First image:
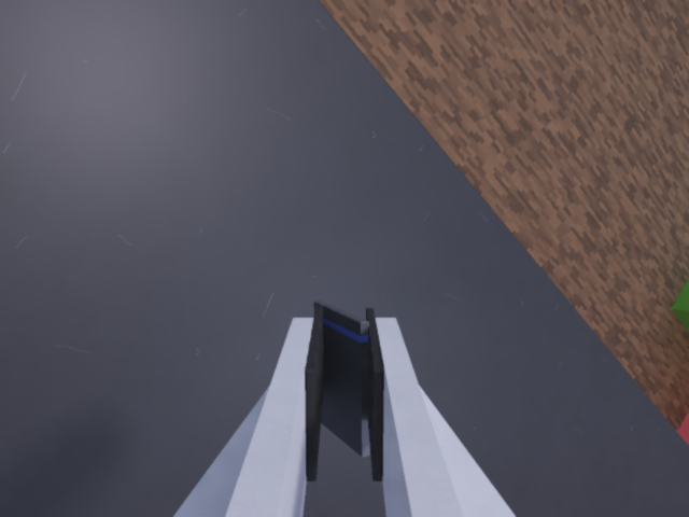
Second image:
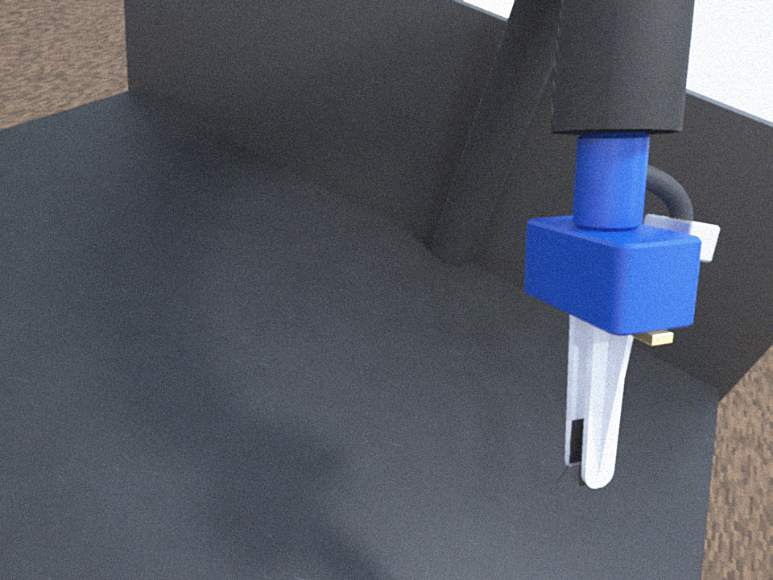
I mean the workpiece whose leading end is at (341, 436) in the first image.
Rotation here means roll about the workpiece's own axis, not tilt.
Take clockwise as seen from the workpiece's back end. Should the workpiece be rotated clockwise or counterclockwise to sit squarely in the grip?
clockwise

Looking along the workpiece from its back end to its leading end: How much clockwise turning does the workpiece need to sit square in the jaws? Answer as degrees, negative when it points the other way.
28

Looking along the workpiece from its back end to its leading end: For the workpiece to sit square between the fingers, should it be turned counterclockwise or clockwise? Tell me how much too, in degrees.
28° clockwise
